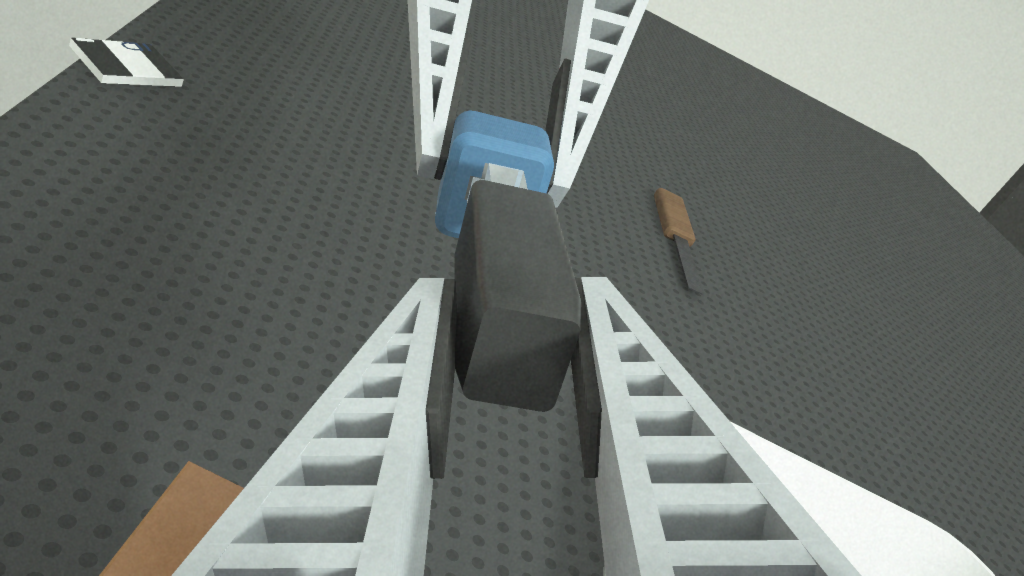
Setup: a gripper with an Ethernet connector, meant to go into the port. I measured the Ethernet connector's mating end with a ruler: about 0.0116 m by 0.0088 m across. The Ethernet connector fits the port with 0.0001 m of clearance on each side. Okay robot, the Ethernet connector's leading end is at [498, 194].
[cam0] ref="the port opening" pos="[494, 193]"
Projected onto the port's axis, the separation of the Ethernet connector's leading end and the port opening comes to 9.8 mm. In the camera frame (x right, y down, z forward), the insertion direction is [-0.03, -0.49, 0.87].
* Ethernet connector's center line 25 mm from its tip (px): [506, 254]
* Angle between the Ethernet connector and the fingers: 4 degrees
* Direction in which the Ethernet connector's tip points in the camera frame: [-0.06, -0.48, 0.87]
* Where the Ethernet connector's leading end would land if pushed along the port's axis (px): [497, 175]

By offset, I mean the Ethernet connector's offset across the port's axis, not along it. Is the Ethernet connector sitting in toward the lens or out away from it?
in

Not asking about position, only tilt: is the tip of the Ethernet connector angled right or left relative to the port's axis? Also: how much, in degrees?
2 degrees left

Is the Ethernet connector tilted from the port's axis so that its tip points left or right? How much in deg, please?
2 degrees left

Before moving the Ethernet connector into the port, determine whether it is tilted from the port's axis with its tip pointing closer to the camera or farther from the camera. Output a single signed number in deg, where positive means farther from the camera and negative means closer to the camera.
0
